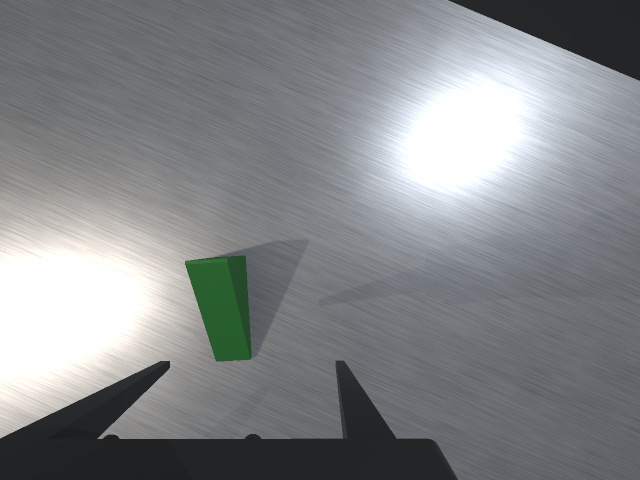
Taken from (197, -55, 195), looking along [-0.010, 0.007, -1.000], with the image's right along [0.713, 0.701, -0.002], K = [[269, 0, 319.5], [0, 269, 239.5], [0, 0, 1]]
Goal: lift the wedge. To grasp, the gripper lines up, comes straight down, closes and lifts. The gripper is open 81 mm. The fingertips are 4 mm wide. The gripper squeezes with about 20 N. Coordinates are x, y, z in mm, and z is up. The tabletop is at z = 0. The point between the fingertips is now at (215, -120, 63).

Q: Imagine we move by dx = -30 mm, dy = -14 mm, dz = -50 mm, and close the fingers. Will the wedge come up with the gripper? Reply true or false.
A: true

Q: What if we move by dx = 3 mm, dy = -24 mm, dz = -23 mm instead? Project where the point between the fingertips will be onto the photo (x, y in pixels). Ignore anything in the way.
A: (237, 379)

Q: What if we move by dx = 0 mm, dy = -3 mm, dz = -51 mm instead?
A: (268, 333)

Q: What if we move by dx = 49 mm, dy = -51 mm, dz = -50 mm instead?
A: (269, 436)

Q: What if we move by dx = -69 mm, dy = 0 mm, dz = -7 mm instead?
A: (160, 263)
